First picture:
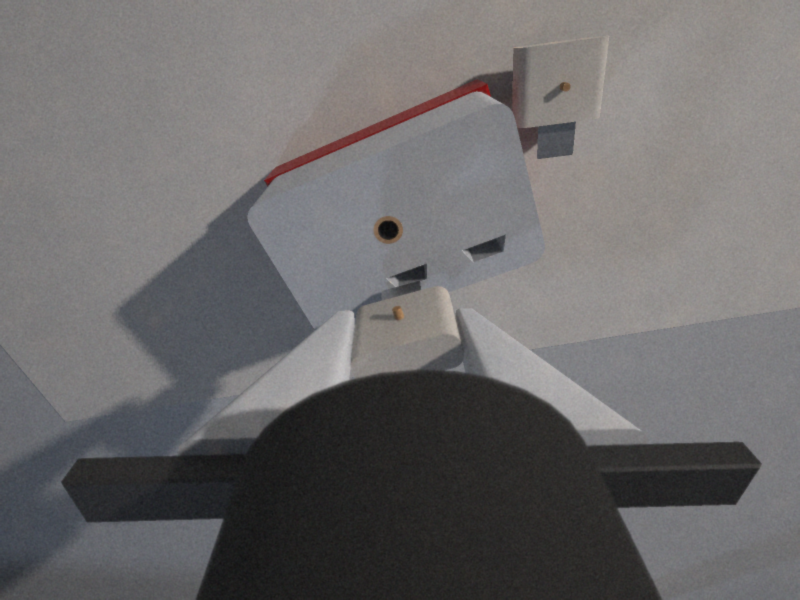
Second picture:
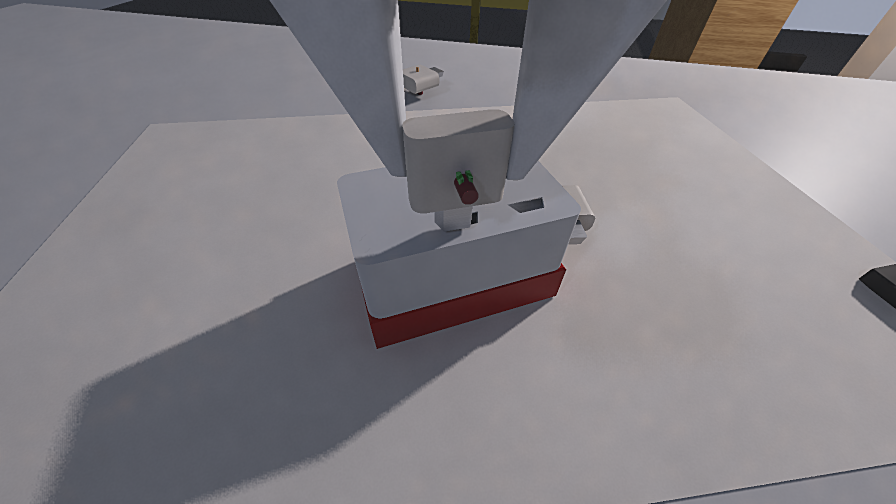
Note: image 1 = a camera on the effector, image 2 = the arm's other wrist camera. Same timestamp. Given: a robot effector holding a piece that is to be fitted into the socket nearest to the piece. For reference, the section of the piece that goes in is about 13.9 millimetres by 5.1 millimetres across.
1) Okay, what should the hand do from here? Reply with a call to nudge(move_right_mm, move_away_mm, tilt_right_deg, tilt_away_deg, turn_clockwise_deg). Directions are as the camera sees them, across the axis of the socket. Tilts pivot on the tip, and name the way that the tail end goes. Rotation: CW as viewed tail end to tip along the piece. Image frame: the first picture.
nudge(2.7, -4.2, 0, 0, -5)
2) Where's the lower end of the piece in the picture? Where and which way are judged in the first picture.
(402, 291)
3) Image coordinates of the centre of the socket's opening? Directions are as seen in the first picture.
(409, 277)
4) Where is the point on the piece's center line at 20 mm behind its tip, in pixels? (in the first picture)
(404, 323)
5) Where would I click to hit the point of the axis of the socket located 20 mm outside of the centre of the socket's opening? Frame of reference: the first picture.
(412, 308)
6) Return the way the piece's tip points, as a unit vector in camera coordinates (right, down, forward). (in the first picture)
[-0.03, -0.52, 0.85]
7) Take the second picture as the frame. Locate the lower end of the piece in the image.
(455, 225)
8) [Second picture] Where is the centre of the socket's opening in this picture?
(461, 220)
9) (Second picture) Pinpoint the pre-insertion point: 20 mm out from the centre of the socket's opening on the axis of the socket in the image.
(464, 175)
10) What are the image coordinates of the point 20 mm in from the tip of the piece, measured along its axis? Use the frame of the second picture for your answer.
(456, 178)
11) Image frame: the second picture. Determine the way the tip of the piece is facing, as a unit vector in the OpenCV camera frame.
[-0.01, 0.68, 0.73]
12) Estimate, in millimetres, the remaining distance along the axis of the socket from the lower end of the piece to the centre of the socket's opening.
2 mm
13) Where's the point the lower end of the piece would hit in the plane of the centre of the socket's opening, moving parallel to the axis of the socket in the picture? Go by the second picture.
(454, 228)
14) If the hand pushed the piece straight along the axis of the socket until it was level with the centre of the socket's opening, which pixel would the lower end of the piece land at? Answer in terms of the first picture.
(402, 289)
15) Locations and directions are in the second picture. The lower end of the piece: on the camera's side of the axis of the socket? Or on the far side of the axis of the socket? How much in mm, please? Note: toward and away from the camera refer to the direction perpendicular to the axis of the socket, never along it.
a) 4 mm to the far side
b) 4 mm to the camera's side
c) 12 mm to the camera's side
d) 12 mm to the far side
b
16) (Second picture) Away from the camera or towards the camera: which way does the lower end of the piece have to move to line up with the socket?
Away
